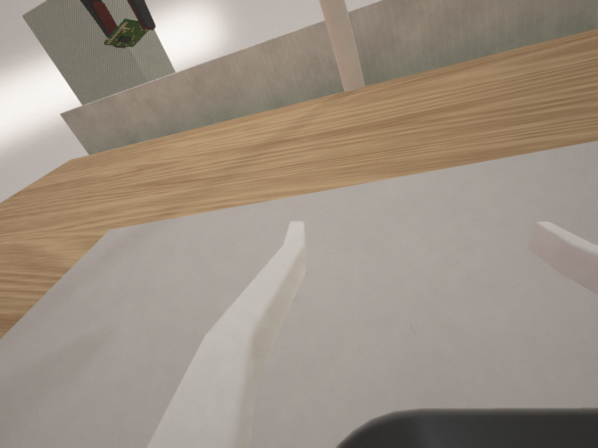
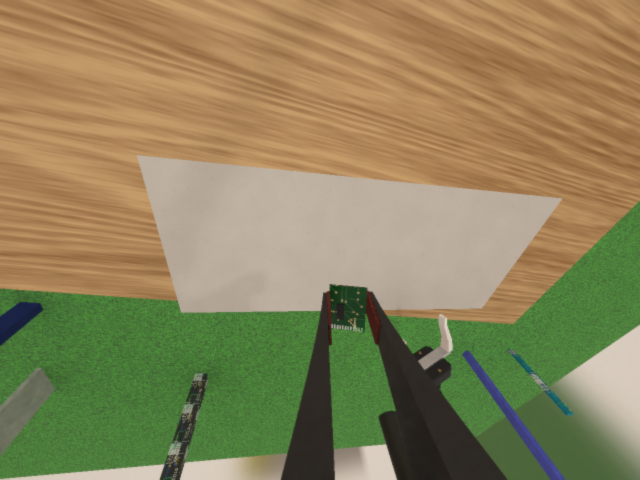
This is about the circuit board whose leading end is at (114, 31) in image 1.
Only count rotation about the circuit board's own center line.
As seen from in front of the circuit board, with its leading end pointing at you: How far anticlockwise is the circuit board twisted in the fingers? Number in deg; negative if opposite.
11
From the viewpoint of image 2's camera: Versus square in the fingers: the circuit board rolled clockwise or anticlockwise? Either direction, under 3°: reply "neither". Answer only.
clockwise
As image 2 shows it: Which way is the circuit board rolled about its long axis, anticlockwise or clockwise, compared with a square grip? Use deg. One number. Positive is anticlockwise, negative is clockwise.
-11
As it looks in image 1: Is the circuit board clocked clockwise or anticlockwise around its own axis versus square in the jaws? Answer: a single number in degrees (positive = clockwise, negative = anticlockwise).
-11
